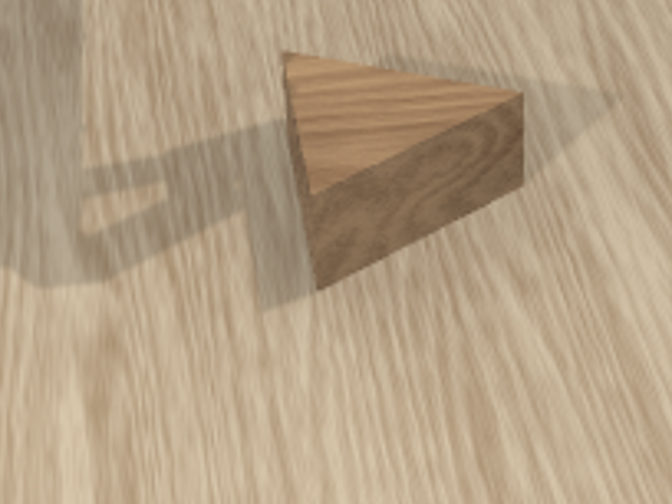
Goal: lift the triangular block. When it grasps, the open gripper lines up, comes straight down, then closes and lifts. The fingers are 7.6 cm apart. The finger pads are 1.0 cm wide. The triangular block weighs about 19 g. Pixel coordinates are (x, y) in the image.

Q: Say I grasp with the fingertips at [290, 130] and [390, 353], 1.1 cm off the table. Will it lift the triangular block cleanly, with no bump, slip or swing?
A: No.
